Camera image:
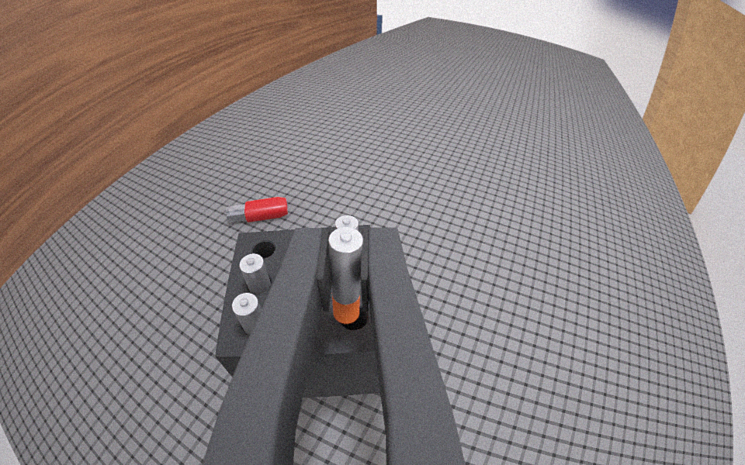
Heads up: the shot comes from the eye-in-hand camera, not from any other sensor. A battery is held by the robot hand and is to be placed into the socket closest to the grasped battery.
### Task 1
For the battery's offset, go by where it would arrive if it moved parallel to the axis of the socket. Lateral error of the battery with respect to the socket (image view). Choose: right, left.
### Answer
Left
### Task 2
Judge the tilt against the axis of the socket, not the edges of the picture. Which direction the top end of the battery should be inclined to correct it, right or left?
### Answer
It should be inclined to the left.
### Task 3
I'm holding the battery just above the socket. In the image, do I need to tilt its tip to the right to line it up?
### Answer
Yes
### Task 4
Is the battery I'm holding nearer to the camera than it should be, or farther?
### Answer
It's farther than it should be.
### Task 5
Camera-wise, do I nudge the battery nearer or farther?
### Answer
nearer
